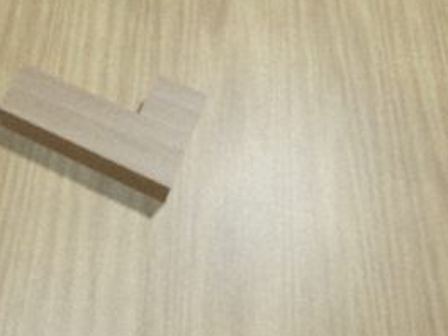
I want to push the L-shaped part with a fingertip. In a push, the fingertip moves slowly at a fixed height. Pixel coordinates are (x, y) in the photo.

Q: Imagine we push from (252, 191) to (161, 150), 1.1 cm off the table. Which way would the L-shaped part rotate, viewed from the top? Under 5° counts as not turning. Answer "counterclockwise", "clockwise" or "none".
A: none
